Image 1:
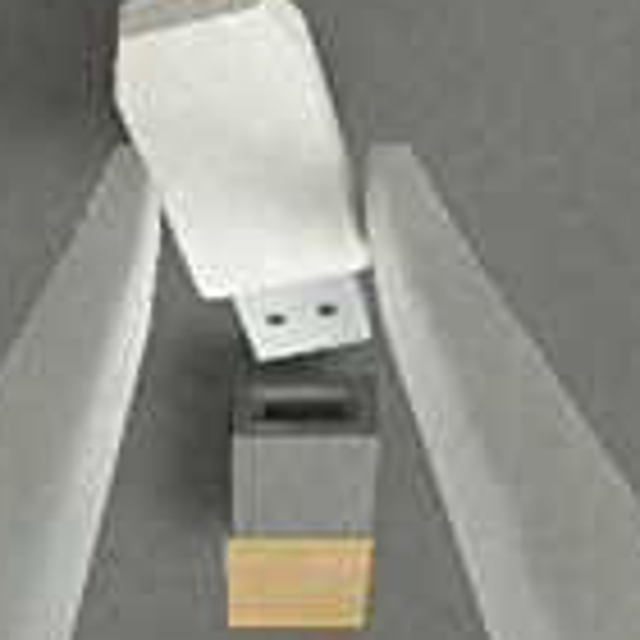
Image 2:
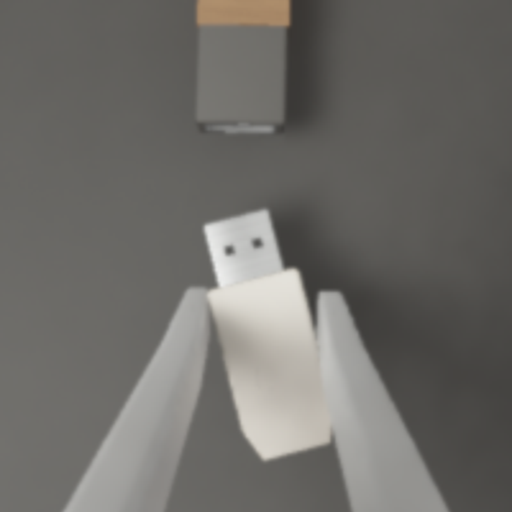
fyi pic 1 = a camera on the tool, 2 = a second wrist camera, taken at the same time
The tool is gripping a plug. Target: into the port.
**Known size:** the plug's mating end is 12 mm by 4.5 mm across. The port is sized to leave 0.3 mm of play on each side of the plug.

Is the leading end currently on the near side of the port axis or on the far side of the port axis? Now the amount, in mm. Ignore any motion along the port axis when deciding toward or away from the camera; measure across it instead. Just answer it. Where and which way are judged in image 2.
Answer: 5.2 mm to the near side
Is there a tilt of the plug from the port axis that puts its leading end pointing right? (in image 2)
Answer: no
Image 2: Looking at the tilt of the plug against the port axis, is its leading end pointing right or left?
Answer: left
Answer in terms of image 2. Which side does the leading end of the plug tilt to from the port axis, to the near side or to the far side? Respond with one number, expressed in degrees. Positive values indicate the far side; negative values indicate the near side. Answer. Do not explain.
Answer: 1
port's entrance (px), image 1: (304, 406)
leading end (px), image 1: (314, 334)
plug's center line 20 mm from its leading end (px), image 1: (263, 200)
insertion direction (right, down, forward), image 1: [0.00, 0.73, 0.69]
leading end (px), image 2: (235, 218)
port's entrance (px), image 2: (240, 128)
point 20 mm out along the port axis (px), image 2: (237, 230)
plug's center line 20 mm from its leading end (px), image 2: (263, 322)
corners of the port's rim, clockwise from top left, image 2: (207, 124), (272, 126), (272, 132), (208, 130)
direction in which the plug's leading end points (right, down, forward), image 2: [-0.25, -0.97, 0.05]
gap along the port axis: 18.3 mm
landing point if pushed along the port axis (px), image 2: (238, 122)
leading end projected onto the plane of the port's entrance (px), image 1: (307, 442)
